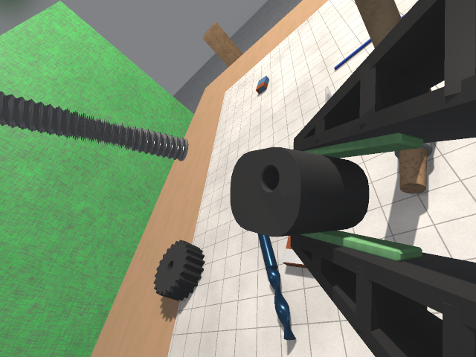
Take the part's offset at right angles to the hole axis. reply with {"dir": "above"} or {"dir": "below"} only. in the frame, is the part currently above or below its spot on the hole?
{"dir": "above"}

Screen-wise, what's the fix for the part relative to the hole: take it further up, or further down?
Take it further down on the screen.

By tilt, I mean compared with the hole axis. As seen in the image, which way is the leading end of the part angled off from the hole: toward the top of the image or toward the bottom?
bottom

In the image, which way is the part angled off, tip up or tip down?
Tip down

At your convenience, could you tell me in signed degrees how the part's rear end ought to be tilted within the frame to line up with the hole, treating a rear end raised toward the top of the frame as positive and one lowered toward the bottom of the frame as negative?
-5°

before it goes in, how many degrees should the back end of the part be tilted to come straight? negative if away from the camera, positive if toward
+4°

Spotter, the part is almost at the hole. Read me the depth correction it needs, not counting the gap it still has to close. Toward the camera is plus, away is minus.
+8 mm

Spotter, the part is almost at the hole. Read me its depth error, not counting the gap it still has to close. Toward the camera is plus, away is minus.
-8 mm
